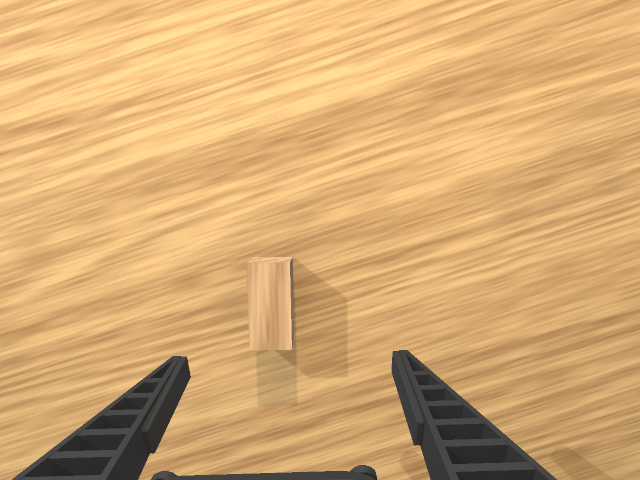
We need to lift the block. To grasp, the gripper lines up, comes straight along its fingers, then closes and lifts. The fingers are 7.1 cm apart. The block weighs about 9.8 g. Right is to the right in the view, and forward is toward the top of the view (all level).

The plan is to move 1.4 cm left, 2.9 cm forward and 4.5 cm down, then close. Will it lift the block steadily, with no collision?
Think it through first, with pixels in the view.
Open fingertips: (192, 264) and (341, 261)
Their height above the table: 1.7 cm
Way in: clear.
The fingers overlap it by 0.3 cm from their tips.
Width at the pads: 1.9 cm
Once gripped, the pads press on it head-on.
Weight: about 9.8 g
Center of mass: (272, 301)
The pads can hold that.
Answer: Yes.

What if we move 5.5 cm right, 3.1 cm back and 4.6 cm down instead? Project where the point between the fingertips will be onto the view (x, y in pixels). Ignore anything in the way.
(408, 380)

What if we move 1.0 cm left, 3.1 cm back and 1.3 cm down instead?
(269, 423)

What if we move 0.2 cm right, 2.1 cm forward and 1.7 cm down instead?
(298, 293)

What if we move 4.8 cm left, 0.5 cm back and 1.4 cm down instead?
(171, 359)
